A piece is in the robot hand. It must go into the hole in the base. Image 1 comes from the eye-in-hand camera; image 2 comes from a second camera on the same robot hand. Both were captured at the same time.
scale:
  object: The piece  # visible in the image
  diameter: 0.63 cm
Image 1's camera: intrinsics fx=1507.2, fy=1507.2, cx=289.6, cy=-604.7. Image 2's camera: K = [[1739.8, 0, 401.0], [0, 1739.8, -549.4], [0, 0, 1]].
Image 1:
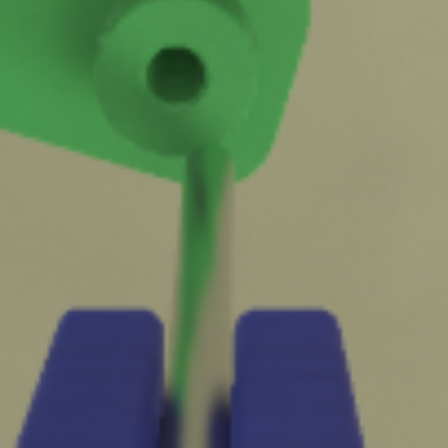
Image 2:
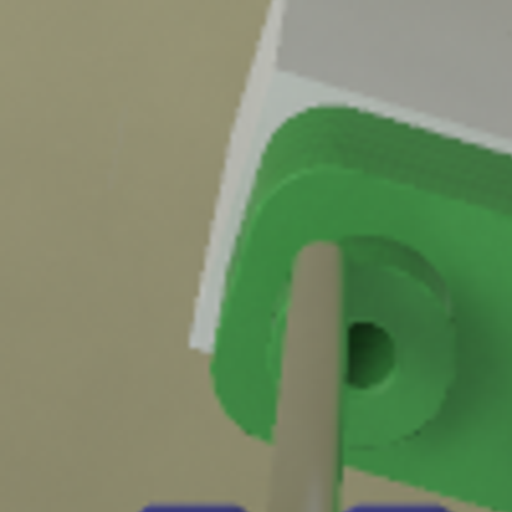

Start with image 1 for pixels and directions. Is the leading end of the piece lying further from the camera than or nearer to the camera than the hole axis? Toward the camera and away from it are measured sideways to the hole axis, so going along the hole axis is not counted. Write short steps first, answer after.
Image 1: tip at [209, 168], hole at [175, 77]
Image 2: tip at [322, 266], hole at [363, 358]
Let g be the gap along the axis, d the offset away from image 1's camera, and s the offset to the right in image 1
s ≈ 5.4 mm
In image 1 it looks 9.5 mm out along the axis: 0.41 g + 0.91 d - 0.03 s = 9.5
In image 2 it looks -8.6 mm out along the axis: 0.47 g - 0.88 d - 0.08 s = -8.6
Solving: g = 1.4 mm, d = 10.0 mm
So: further

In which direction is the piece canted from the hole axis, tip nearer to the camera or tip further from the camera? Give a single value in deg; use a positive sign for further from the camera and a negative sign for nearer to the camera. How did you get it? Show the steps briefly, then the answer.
If it were straight, the piece would be seen about 27° from end-on
It's seen about 23° from end-on
Its back end leans 27 - 23 = 4° nearer to the camera, so its tip points further from the camera
So: 4

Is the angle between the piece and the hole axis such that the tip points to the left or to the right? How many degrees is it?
0°
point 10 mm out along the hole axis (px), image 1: [170, 115]
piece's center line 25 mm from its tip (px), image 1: [204, 271]
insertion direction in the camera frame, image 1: [-0.02, 0.01, 1.00]
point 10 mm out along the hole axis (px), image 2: [362, 411]
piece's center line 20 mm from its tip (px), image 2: [313, 381]
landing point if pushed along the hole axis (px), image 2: [322, 260]
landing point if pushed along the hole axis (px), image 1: [210, 162]
